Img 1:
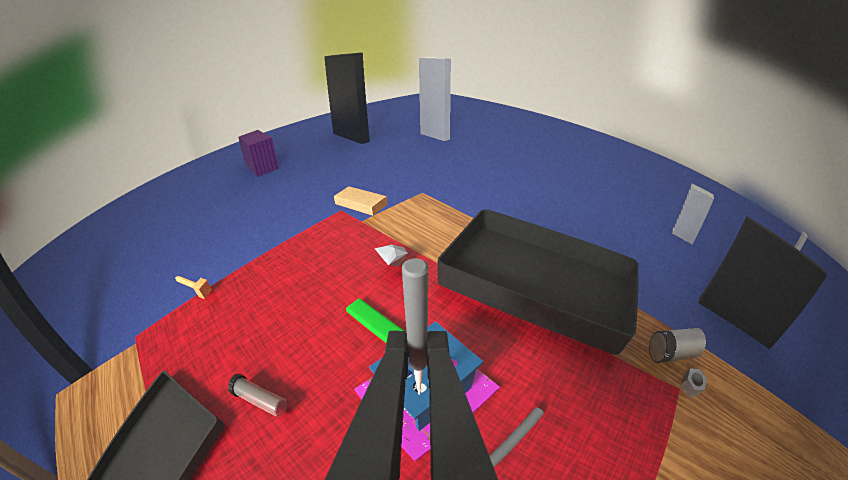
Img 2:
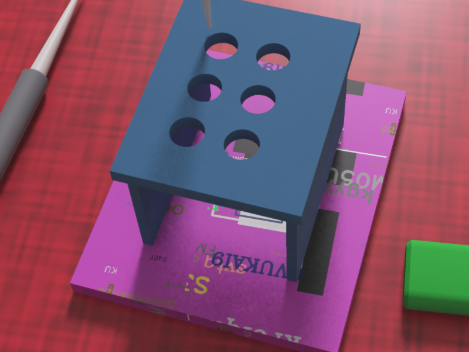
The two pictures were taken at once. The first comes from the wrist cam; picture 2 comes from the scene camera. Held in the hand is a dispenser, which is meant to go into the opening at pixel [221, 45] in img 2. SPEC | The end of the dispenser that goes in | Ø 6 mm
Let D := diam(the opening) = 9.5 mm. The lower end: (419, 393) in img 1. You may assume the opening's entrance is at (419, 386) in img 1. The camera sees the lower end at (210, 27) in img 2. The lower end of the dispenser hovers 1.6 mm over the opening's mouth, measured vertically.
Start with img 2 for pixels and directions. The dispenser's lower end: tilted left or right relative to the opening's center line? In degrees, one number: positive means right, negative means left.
+2
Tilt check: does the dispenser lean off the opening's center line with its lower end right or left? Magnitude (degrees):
2 deg right
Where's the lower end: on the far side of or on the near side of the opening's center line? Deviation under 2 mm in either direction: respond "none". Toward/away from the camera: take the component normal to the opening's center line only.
Far side
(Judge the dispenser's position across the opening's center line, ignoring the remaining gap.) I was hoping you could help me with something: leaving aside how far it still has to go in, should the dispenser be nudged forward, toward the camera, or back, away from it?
forward
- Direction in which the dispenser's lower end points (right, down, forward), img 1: [0.00, 0.77, 0.64]
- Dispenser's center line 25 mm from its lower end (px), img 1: (418, 378)
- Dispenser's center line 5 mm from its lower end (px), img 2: (208, 15)
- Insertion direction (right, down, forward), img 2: [0.05, 0.53, 0.85]
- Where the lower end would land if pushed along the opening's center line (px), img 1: (419, 394)
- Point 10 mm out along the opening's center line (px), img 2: (218, 21)
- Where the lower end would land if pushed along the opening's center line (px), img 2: (210, 31)
